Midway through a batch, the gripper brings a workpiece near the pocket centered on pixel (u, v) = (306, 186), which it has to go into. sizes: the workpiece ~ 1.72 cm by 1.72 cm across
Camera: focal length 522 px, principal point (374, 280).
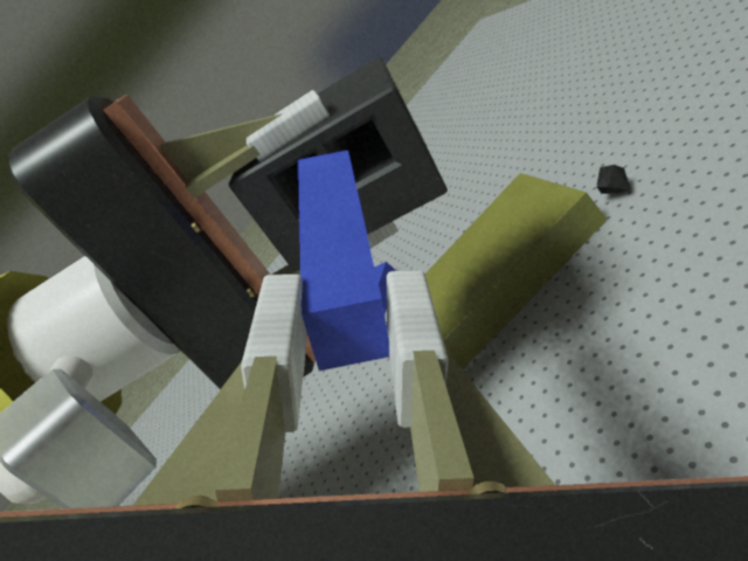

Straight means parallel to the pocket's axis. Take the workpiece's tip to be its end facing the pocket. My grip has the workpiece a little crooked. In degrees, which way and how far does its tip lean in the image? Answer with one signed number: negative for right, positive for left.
4°
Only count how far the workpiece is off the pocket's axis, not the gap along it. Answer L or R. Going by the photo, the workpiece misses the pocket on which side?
R
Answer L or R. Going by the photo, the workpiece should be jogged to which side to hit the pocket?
L
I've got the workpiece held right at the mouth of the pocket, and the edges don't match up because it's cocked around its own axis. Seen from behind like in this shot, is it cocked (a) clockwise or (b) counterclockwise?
a
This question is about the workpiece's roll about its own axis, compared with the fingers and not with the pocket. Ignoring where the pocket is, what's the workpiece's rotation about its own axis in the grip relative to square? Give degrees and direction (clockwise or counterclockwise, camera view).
9° counterclockwise
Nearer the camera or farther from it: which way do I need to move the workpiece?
Farther from it.
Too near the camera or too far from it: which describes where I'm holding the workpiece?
Too near the camera.
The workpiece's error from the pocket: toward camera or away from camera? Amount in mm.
Toward camera, 8.6 mm.
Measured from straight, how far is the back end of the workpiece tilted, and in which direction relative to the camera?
2°, away from the camera
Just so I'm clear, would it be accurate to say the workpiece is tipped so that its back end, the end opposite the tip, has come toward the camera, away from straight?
No
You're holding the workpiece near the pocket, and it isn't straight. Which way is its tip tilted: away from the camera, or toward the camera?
toward
